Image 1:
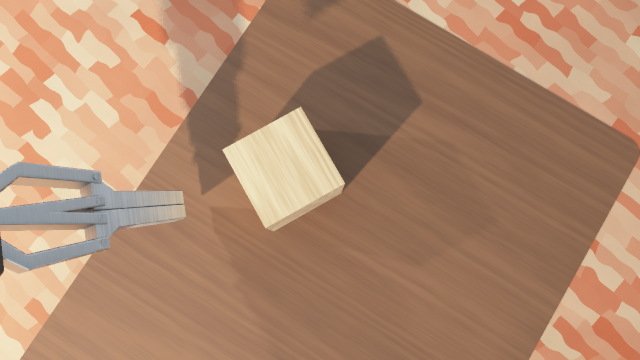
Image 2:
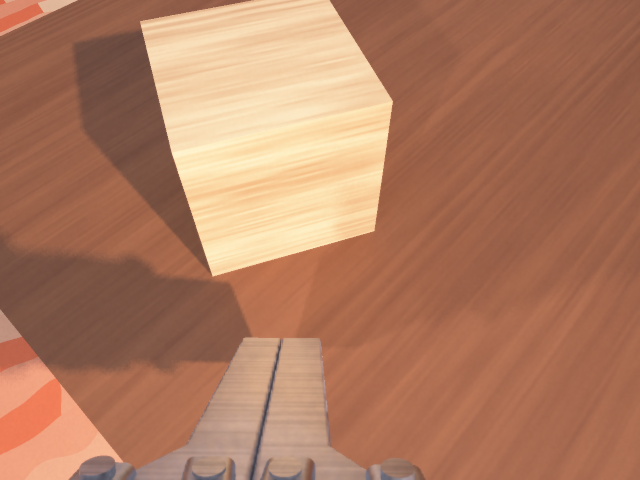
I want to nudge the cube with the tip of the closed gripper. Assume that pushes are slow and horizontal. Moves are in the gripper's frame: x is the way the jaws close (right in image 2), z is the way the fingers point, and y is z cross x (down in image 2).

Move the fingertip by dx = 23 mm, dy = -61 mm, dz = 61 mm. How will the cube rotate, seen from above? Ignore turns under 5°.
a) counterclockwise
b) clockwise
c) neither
a

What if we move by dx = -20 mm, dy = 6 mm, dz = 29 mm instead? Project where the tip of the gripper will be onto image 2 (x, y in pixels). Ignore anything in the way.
(222, 350)
